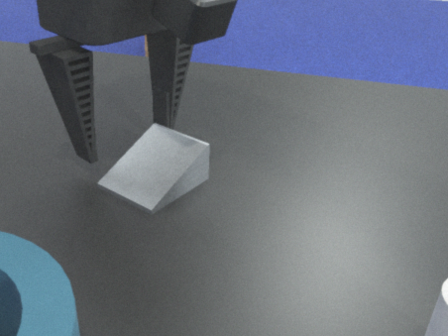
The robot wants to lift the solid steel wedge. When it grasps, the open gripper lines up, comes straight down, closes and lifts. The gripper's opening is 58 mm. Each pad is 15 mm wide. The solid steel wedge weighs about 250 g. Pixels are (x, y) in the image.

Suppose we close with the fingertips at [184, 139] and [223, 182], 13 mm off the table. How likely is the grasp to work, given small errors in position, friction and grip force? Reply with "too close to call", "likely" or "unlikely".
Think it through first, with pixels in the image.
Way in: clear.
The fingers overlap it by 12 mm from their tips.
They meet a corner or a slope.
That's too steep for friction to hold.
Answer: unlikely
